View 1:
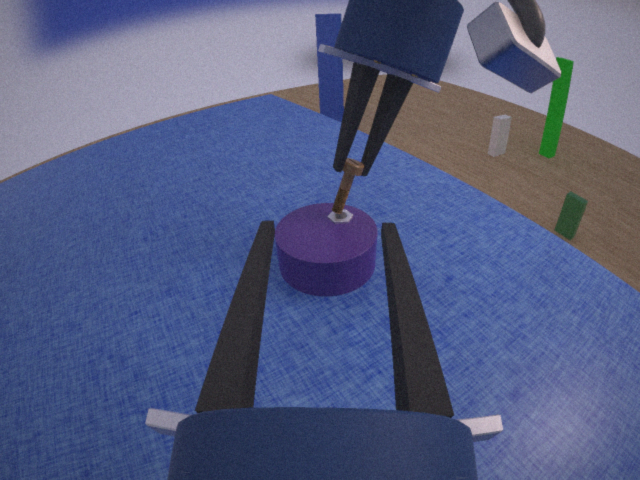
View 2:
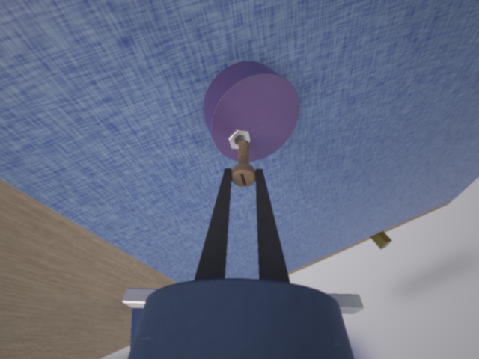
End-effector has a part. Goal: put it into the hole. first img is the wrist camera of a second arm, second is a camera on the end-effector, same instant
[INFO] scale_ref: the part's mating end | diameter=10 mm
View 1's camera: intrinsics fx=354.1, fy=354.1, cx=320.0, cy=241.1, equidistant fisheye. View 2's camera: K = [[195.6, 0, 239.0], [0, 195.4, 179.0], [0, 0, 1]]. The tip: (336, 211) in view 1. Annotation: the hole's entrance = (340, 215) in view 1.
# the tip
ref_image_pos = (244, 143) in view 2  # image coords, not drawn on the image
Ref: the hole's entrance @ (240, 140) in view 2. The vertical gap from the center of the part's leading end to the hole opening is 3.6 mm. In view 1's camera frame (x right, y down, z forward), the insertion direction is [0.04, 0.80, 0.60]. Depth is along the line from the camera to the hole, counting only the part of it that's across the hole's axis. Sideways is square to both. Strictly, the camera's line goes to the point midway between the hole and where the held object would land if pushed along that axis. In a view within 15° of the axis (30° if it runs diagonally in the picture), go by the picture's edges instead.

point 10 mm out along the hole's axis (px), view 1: (340, 205)
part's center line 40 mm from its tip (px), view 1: (351, 169)
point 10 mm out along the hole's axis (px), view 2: (243, 146)
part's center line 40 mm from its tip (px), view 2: (243, 173)
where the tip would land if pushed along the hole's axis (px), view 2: (242, 141)
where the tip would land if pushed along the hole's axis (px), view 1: (336, 214)

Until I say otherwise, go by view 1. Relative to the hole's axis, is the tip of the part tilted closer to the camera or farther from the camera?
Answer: closer

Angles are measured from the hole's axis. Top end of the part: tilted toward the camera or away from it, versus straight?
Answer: Away

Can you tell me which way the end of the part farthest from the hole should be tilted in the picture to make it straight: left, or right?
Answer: Left

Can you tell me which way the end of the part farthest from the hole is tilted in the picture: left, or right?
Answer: Right

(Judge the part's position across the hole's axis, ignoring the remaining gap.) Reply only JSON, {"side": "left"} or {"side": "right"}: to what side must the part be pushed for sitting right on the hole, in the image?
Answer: {"side": "right"}

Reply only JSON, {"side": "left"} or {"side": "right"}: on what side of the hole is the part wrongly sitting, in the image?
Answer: {"side": "left"}
